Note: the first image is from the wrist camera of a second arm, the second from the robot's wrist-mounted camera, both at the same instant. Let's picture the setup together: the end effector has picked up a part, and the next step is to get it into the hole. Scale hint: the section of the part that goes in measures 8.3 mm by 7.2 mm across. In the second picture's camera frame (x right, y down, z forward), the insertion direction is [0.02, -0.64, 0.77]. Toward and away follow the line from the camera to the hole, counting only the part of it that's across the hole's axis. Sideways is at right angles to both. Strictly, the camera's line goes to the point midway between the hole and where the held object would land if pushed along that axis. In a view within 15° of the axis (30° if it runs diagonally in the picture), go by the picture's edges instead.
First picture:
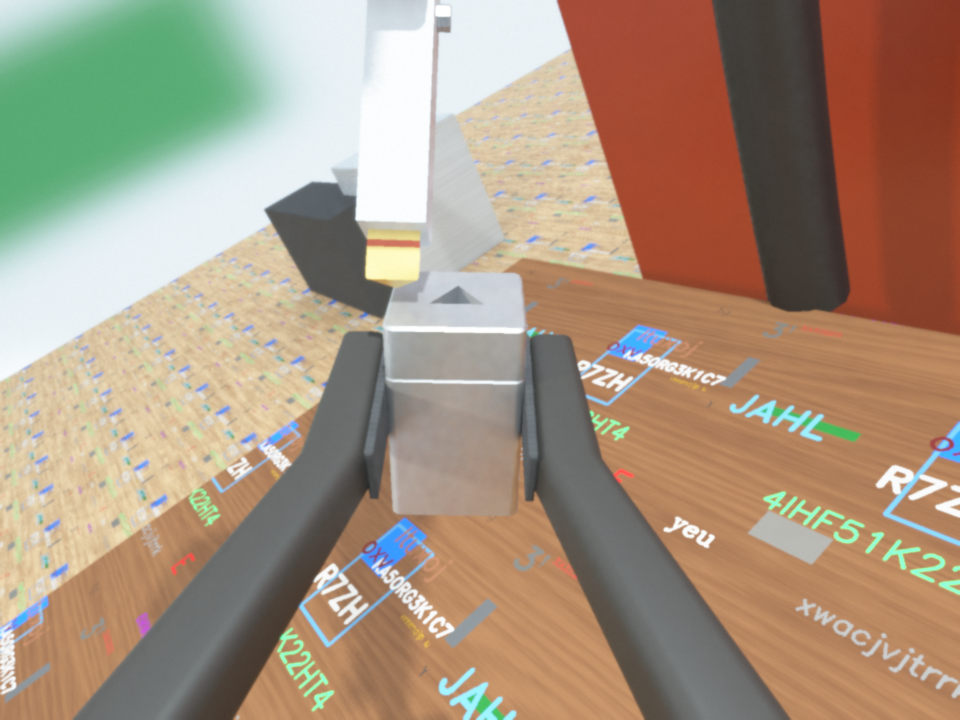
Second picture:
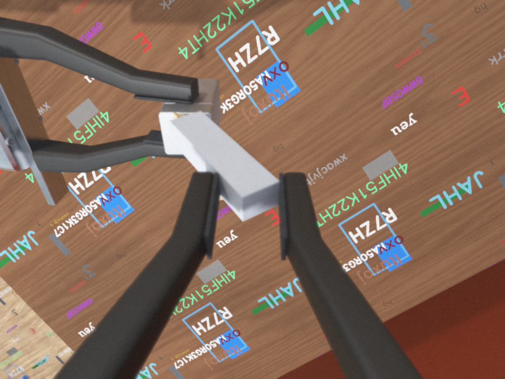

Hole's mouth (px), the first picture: [457, 297]
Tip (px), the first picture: [393, 282]
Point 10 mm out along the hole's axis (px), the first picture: [457, 239]
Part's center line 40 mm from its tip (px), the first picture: [404, 46]
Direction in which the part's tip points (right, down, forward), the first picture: [-0.03, 0.99, -0.10]
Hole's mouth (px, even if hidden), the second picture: [187, 134]
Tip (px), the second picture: [178, 118]
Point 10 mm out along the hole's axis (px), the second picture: [183, 147]
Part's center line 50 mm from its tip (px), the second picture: [239, 179]
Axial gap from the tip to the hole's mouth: 3.3 mm
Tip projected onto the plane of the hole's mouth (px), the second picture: [180, 114]
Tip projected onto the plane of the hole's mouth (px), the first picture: [394, 301]

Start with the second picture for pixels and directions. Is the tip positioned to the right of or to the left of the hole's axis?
Left

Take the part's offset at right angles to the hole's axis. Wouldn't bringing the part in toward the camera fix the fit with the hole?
No

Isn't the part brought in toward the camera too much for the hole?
Yes

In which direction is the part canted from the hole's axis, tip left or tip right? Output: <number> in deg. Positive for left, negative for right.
32.0

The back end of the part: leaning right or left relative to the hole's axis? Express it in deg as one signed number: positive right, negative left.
32.0

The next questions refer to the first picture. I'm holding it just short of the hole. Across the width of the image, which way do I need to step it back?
To the right.

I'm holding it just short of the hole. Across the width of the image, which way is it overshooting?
To the left.
